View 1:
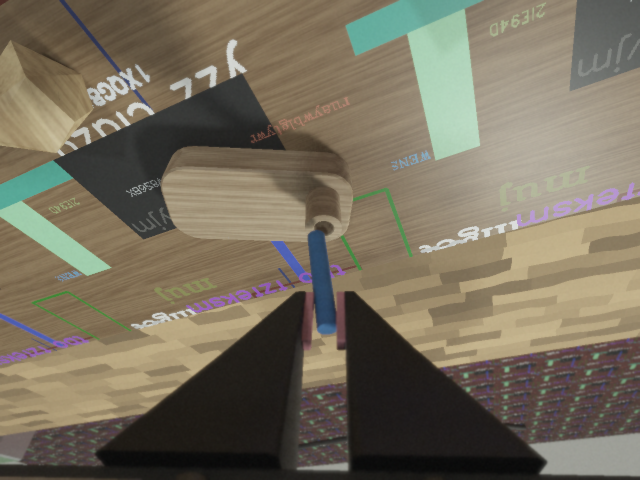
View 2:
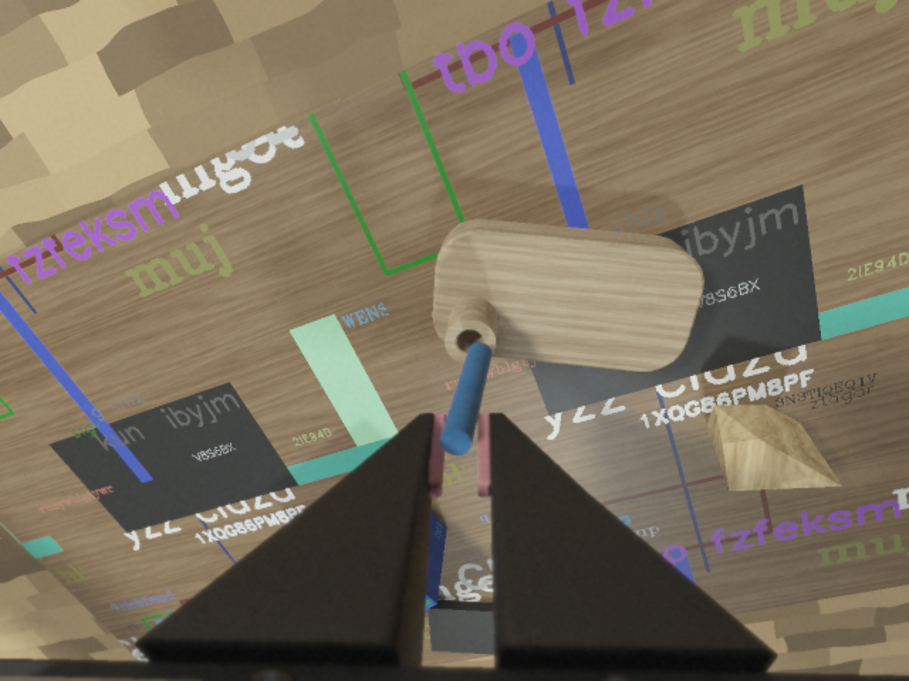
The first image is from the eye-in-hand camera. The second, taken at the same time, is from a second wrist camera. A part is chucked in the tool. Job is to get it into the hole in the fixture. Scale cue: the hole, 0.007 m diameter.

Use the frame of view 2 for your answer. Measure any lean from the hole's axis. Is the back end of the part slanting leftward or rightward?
It slants leftward.
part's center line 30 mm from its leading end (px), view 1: [325, 309]
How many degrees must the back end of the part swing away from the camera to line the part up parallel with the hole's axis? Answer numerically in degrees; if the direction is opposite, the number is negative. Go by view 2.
-1
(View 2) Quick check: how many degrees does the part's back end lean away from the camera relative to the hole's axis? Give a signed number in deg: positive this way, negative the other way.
1
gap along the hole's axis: 4 mm
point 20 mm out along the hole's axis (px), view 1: [324, 273]
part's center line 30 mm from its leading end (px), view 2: [461, 423]
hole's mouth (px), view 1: [323, 228]
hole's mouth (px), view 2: [470, 342]
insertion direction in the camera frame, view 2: [0.08, -0.44, 0.90]
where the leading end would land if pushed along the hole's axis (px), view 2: [480, 345]
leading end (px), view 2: [480, 352]
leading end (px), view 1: [316, 236]
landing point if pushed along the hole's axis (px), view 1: [315, 227]
